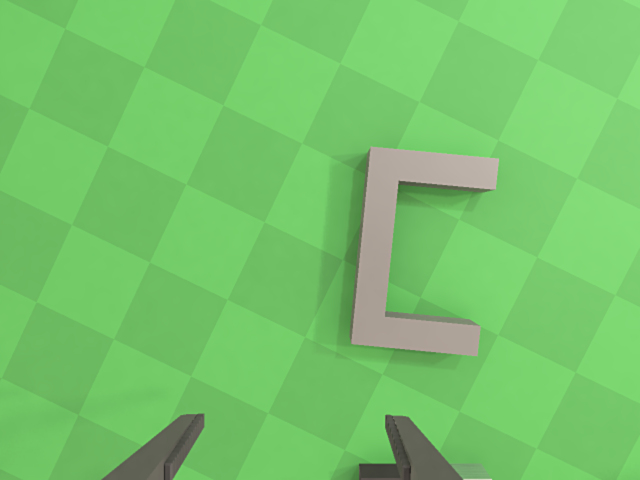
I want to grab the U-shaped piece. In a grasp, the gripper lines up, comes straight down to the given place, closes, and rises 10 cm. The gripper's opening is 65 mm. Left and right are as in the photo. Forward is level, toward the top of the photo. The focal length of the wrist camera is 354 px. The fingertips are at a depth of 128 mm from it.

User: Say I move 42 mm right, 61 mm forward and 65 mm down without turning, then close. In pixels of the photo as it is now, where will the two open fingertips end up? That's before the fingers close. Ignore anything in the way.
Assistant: [321, 244] and [442, 245]

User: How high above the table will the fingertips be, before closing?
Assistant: 12 mm

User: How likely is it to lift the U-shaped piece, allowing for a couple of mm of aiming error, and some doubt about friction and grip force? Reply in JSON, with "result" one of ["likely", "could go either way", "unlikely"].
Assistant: {"result": "likely"}
